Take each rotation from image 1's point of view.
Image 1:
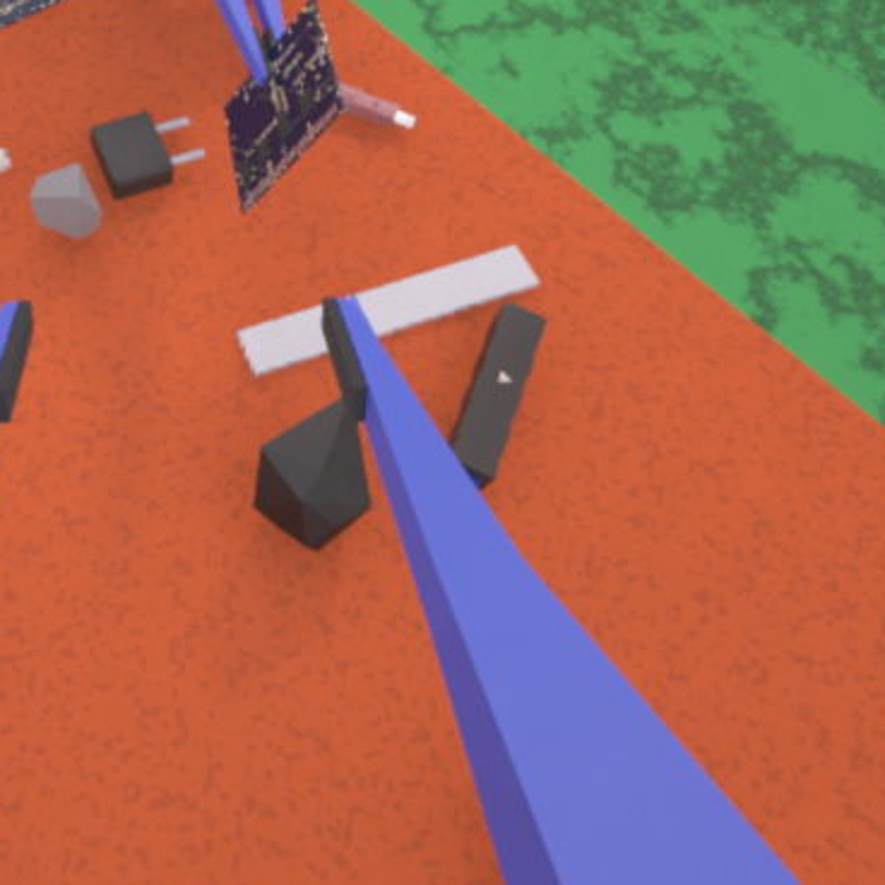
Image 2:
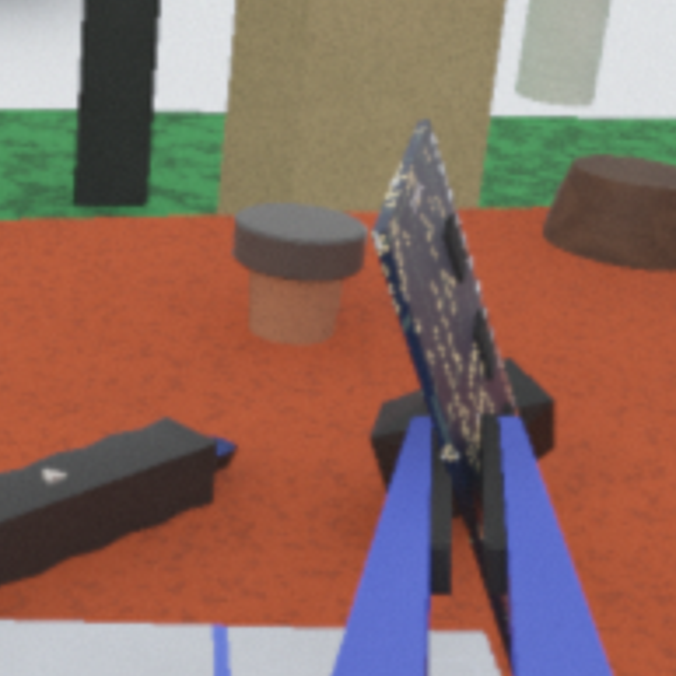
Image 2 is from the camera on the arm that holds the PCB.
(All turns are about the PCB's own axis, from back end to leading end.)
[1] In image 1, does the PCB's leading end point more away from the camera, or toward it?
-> Toward

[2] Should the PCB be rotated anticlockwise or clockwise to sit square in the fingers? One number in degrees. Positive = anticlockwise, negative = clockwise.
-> 15

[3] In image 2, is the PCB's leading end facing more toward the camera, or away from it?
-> Away

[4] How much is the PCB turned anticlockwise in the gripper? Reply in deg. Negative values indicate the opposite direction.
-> -15
